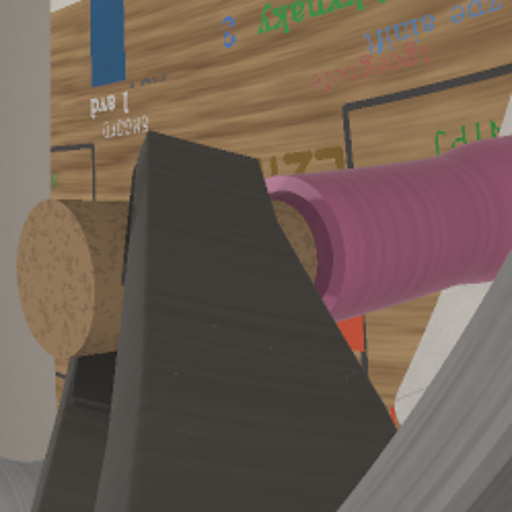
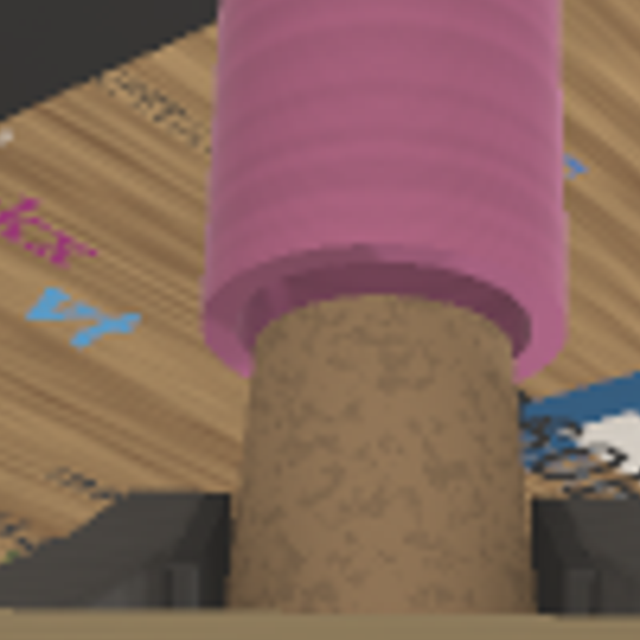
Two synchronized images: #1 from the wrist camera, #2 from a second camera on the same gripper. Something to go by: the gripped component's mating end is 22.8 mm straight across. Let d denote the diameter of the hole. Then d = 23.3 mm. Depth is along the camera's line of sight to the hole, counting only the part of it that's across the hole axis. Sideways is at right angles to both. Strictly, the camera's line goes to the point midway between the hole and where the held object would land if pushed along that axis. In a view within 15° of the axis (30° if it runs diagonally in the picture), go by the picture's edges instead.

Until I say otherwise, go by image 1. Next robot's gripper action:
It's lined up and straight, so guide it straight in.
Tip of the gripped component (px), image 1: [274, 255]
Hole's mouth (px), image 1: [283, 254]
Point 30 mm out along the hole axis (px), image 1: [133, 272]
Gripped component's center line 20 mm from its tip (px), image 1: [177, 269]
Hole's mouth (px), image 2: [383, 332]
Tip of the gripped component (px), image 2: [383, 354]
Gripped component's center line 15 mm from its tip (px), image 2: [381, 535]
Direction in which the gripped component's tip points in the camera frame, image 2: [0.02, -0.91, 0.42]
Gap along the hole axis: 2.0 mm
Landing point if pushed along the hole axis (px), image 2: [383, 331]
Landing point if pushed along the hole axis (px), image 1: [283, 254]
